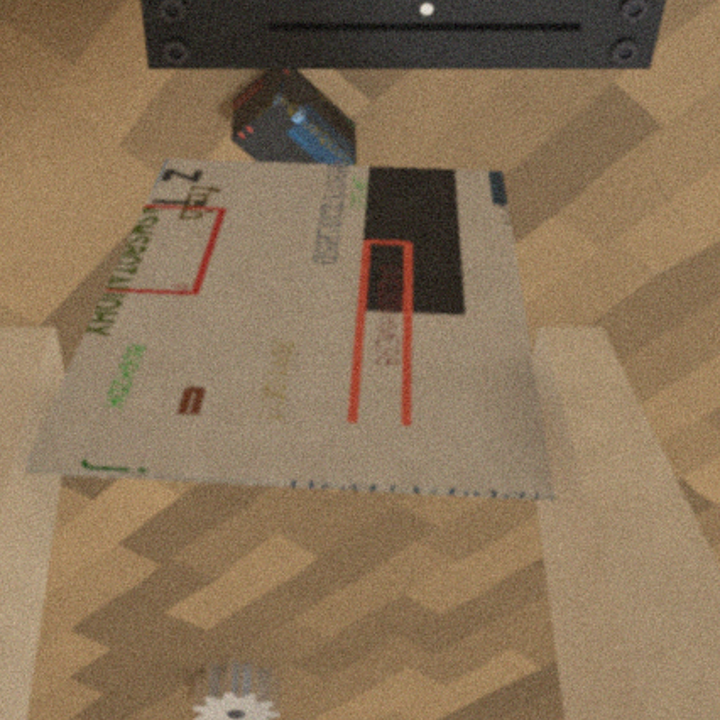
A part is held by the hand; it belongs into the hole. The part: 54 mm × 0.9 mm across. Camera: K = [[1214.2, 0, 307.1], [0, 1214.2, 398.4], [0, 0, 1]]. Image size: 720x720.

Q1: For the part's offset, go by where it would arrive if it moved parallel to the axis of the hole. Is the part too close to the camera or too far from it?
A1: Too far

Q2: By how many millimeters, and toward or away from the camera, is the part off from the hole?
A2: 4 mm away from the camera.

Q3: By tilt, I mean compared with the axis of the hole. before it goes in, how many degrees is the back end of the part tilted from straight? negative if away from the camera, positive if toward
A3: +15°

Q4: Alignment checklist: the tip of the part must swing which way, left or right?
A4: left

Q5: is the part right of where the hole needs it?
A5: no

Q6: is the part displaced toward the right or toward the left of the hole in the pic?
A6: toward the left

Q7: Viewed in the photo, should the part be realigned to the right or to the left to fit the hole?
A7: Right
